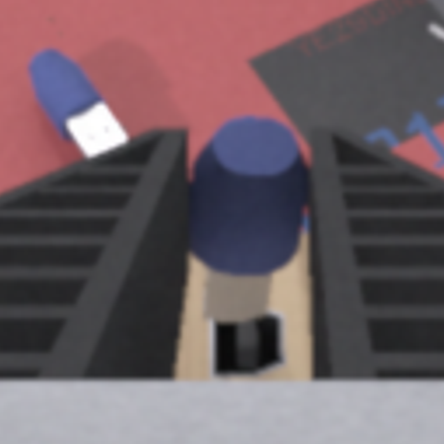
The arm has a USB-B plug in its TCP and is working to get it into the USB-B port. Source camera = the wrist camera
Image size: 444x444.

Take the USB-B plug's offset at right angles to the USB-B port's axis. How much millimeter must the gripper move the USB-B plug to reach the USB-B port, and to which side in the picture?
1.2 mm to the right

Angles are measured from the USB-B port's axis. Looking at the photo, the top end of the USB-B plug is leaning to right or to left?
right

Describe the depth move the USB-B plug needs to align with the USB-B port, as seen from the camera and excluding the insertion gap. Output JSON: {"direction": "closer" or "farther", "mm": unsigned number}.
{"direction": "closer", "mm": 2.5}
